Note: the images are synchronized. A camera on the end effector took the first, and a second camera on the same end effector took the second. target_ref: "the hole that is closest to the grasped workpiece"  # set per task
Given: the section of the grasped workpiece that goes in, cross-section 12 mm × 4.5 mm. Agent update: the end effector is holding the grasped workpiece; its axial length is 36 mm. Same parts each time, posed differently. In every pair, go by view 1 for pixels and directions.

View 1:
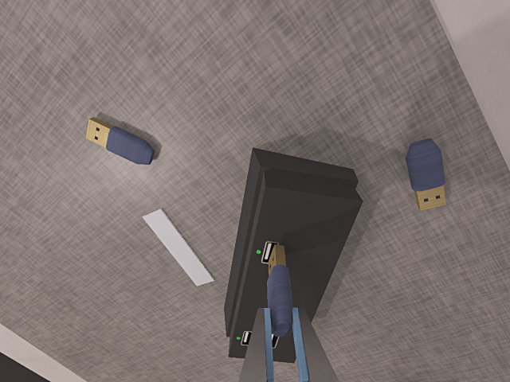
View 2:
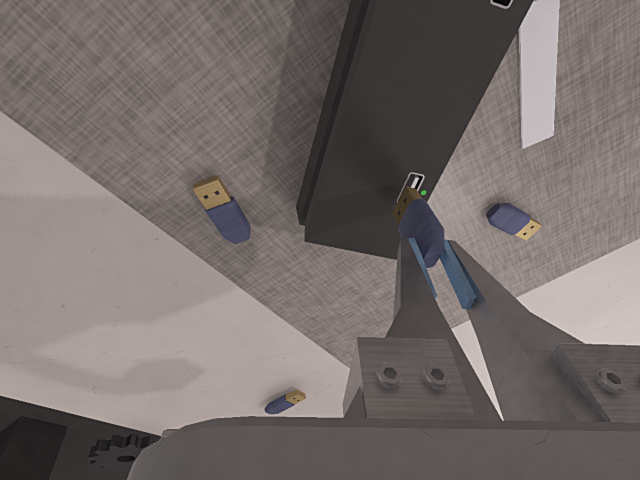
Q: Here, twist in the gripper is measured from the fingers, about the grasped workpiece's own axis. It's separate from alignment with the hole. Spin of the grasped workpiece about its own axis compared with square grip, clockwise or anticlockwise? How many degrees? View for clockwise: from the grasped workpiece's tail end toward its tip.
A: clockwise, 13°

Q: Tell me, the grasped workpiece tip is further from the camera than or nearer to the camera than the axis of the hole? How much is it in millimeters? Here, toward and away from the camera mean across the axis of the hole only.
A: nearer, 2.8 mm

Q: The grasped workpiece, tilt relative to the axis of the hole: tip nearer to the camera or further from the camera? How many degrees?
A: nearer, 5°

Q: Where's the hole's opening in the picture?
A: (269, 252)

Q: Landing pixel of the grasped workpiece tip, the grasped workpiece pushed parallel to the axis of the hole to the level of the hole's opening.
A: (275, 247)

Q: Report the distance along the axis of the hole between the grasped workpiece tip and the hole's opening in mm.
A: 4.0 mm

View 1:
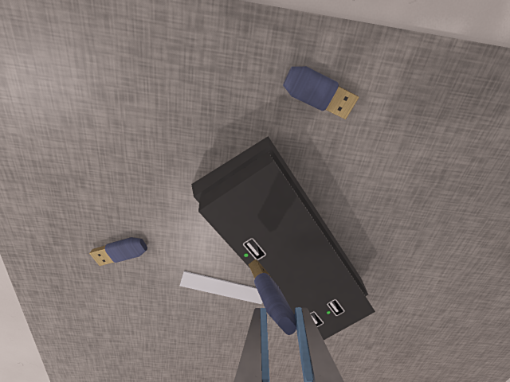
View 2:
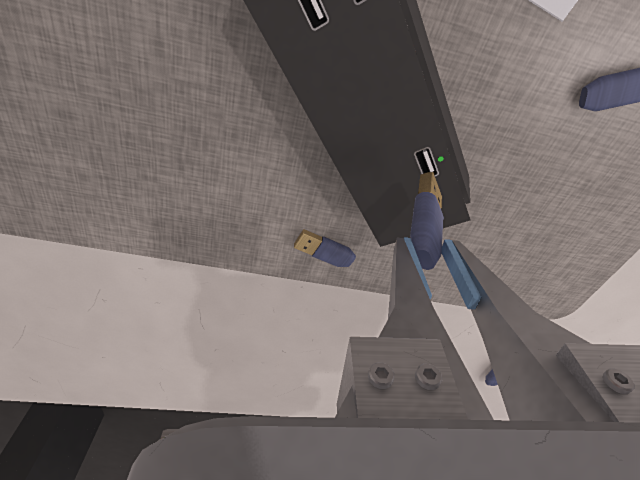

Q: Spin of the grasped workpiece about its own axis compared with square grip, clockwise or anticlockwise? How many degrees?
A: anticlockwise, 33°

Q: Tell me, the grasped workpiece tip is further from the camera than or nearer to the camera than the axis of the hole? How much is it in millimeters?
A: 0.0 mm

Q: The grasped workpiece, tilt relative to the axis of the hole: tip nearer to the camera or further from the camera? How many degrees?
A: further, 5°

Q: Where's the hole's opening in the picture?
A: (254, 249)

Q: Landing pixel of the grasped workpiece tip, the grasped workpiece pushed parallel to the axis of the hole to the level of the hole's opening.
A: (254, 249)

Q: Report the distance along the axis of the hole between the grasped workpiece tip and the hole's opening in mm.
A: 15.6 mm

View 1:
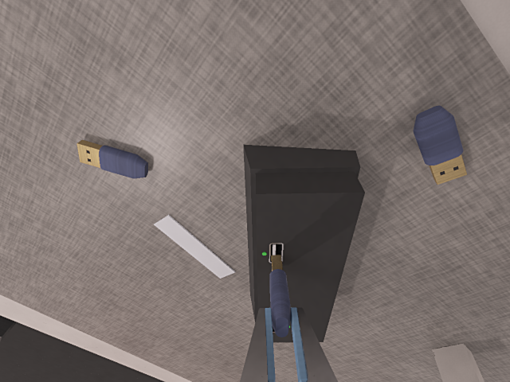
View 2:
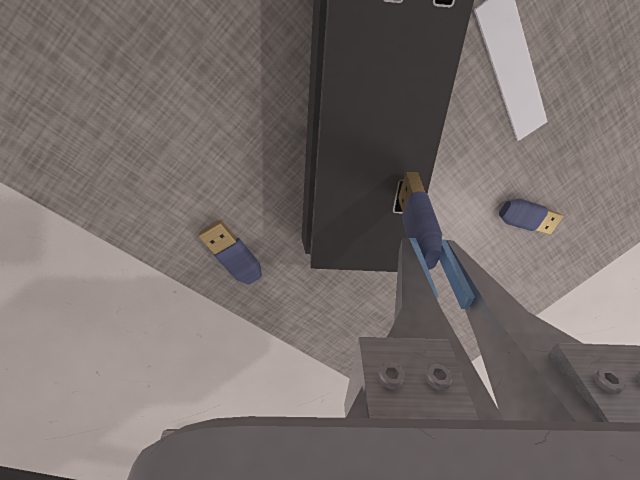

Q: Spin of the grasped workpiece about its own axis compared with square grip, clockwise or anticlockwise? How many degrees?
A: anticlockwise, 1°

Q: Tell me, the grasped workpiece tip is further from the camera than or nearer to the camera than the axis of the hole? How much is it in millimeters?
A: further, 5.8 mm

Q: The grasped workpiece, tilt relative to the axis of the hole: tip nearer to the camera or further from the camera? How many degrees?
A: further, 17°

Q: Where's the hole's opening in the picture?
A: (276, 253)

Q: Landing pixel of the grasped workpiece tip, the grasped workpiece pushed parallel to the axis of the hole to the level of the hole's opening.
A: (276, 261)

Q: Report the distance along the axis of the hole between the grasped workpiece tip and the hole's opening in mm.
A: 2.6 mm
